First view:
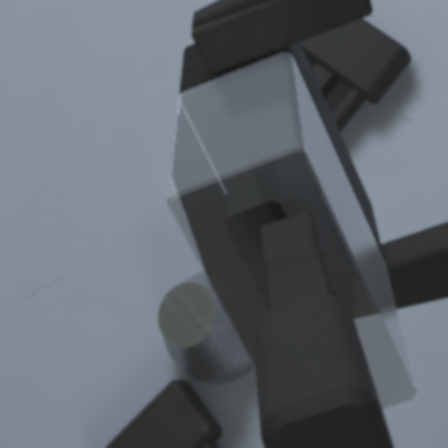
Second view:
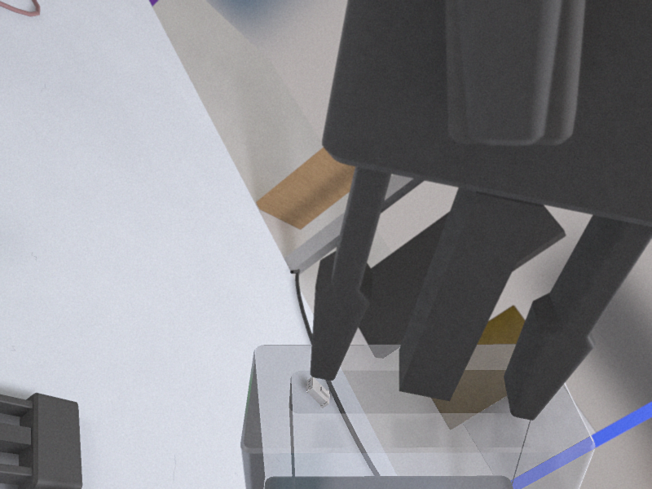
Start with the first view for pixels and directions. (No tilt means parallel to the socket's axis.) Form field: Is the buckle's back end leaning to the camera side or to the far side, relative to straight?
The back end leans 11° to the camera side.
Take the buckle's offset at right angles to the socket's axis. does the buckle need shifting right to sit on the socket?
no
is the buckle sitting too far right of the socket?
yes
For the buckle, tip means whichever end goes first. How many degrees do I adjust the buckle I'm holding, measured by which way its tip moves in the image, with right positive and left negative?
2°
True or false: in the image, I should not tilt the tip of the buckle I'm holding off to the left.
True
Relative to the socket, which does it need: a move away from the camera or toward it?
away
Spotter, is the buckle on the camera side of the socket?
Yes
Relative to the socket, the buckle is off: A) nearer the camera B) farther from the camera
A
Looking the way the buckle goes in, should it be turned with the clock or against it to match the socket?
Against it
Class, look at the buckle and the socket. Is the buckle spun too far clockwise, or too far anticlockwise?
clockwise
